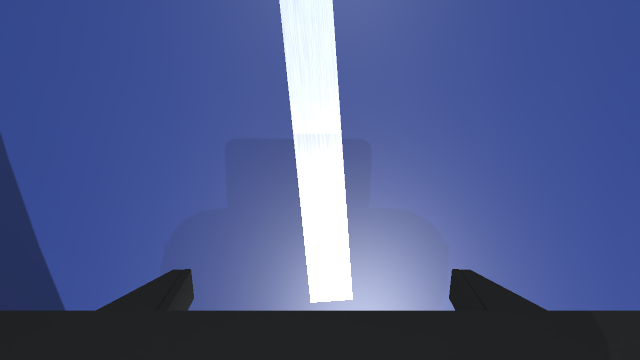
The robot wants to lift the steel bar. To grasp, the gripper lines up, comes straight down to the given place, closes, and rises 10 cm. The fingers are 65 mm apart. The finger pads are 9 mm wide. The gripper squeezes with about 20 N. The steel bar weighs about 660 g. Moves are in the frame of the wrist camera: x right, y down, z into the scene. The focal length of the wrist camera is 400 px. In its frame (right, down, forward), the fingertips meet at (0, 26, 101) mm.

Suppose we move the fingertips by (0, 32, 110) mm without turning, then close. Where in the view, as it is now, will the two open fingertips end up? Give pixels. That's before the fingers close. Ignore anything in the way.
(258, 290) and (381, 290)

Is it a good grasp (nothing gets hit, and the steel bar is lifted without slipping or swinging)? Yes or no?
No
